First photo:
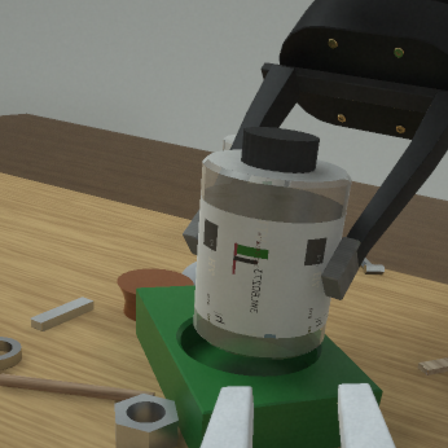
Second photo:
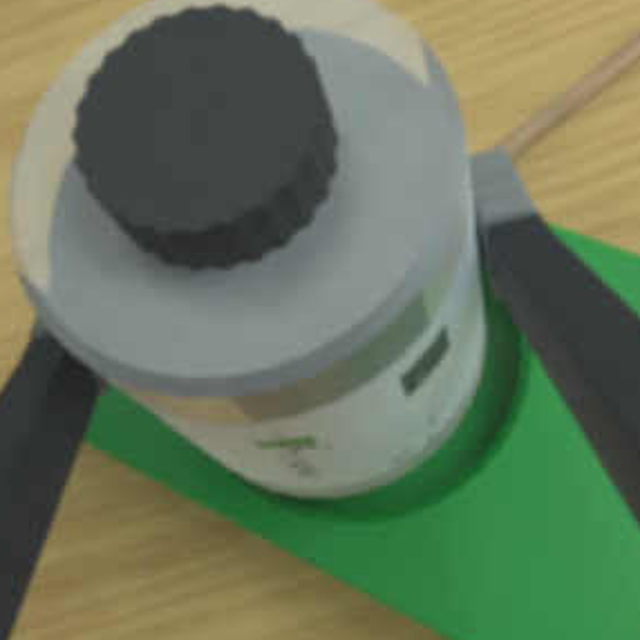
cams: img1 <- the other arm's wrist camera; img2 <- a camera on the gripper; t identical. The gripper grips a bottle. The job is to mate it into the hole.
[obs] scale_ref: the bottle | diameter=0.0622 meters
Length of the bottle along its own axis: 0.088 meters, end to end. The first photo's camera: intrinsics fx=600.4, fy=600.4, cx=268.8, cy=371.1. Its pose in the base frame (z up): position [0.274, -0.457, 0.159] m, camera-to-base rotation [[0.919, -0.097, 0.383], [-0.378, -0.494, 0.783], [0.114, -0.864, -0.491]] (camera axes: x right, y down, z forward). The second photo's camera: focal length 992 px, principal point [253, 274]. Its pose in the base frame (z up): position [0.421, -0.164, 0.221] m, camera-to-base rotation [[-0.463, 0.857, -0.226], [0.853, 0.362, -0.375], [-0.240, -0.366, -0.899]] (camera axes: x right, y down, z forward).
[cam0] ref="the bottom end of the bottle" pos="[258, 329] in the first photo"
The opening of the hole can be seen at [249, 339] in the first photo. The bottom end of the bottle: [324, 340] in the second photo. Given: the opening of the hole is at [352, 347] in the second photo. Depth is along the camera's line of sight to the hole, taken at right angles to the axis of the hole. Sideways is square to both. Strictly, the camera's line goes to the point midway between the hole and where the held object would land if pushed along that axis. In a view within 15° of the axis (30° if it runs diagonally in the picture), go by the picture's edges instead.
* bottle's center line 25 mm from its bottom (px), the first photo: [264, 280]
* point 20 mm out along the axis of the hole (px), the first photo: [253, 301]
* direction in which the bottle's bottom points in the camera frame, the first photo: [-0.11, 0.86, 0.49]
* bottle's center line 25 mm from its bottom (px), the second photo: [299, 297]
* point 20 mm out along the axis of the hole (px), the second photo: [336, 315]
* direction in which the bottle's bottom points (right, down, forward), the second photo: [0.24, 0.37, 0.90]
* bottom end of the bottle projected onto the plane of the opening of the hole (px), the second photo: [330, 351]
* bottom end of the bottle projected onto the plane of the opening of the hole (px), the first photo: [257, 342]

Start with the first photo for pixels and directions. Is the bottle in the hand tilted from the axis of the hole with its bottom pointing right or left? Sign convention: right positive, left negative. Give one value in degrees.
0.0

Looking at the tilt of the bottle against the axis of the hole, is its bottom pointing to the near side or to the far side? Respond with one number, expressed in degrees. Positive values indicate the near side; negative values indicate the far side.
0.0

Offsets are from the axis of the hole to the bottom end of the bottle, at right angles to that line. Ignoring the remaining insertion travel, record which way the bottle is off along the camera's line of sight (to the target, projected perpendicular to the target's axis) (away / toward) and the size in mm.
Toward, 2.4 mm

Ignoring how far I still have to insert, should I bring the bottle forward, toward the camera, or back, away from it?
I should bring it back.

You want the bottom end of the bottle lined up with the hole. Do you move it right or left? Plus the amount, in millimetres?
3.9 mm left

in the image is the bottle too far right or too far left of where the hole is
too far right
